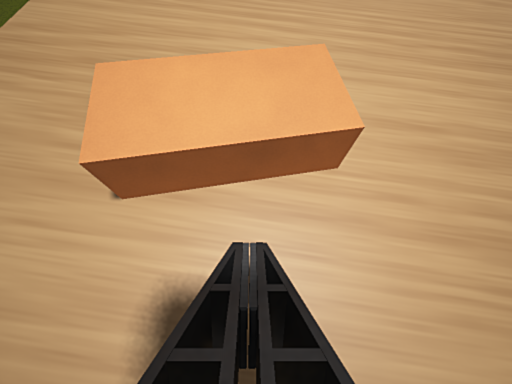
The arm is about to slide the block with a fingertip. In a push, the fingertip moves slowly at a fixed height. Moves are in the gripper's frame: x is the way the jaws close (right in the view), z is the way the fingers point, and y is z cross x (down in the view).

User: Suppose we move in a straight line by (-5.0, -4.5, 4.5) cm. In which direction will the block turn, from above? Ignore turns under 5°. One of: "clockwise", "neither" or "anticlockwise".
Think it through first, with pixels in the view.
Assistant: The push goes from (249, 266) to (135, 111).
In the view, it goes mostly up.
The center of mass is at (225, 119). Projected to the push's height, it's at (223, 101).
The push's line passes left of the center of mass.
Pushing up, left of the center of mass, turns it clockwise.
Answer: clockwise
